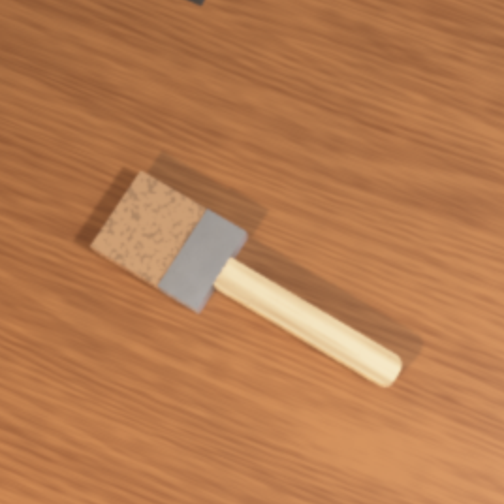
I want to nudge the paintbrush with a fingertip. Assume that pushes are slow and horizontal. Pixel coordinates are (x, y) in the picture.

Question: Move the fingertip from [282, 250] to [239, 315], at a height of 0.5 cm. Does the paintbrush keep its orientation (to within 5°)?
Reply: No
